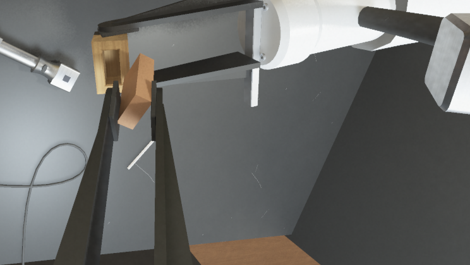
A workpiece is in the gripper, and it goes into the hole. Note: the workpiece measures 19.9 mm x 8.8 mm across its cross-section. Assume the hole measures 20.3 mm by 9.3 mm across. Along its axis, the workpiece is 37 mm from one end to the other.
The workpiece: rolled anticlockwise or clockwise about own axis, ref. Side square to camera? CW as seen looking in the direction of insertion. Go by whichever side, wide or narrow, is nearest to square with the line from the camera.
Clockwise
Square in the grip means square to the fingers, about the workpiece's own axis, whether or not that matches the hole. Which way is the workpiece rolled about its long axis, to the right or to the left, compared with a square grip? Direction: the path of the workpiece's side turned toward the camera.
Right
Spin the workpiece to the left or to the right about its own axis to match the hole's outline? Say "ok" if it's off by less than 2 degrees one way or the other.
Left
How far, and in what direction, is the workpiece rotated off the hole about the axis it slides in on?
31 degrees clockwise
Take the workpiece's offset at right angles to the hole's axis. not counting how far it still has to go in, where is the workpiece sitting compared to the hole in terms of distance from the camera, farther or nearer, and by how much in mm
farther, 1 mm
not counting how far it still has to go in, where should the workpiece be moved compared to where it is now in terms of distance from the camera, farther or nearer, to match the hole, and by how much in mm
nearer, 1 mm
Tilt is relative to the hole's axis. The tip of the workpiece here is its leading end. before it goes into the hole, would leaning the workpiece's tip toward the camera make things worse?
yes
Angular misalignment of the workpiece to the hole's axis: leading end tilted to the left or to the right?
Right
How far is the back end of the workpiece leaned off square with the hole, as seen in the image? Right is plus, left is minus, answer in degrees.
-7°
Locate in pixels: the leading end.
(138, 69)
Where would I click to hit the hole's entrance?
(112, 68)
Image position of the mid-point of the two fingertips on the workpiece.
(136, 93)
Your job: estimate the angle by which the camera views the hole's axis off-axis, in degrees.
19
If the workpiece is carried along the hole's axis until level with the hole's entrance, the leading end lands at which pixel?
(138, 68)
